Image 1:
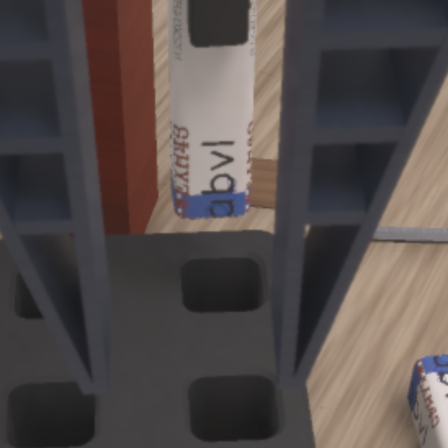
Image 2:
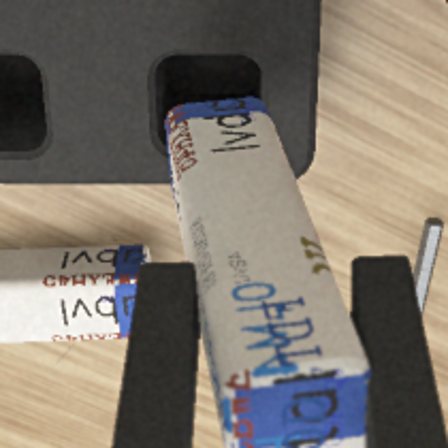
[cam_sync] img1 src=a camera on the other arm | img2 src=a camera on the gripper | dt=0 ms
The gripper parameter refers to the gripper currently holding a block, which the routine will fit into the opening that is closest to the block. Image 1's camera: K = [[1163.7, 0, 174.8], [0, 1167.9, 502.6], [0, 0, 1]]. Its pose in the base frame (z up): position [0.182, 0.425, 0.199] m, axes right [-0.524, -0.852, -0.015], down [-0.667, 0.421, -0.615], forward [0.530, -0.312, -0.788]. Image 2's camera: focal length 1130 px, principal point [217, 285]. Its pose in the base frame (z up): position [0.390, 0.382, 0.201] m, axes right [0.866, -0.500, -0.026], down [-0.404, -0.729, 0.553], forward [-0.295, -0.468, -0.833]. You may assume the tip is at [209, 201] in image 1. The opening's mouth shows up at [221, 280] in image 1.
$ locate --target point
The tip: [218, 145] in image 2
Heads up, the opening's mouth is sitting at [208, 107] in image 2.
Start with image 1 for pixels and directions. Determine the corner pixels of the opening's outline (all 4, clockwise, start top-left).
[179, 255], [258, 252], [265, 306], [183, 310]

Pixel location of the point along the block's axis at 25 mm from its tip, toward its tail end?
[210, 84]

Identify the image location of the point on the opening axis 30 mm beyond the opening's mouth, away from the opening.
[224, 165]

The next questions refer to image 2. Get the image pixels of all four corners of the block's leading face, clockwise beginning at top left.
[169, 108], [262, 98], [264, 180], [176, 190]

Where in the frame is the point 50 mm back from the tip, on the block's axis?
[274, 339]

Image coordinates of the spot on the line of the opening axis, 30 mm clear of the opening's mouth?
[201, 193]

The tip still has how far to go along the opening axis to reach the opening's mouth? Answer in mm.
20 mm

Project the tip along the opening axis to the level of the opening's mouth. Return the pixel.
[221, 92]

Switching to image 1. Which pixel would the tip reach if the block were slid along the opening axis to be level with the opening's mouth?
[209, 274]

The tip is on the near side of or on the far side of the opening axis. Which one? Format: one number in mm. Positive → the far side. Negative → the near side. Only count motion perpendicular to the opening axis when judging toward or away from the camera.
+2

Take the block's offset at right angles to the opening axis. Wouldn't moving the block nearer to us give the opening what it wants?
Yes

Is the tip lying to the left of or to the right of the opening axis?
left

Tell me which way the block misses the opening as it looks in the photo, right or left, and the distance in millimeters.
Left, 3 millimeters

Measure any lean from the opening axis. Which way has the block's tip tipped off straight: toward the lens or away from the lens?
Toward the lens, by 8.9°.

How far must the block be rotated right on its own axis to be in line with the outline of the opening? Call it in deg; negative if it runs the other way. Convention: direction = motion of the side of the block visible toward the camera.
-2.5

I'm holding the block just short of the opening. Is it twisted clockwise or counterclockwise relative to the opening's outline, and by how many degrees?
Counterclockwise, 2.5 degrees.

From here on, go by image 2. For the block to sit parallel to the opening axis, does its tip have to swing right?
yes

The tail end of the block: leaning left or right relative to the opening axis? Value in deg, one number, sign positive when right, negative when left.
+8.9

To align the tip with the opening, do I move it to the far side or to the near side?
far side

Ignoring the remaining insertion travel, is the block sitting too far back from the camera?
No.
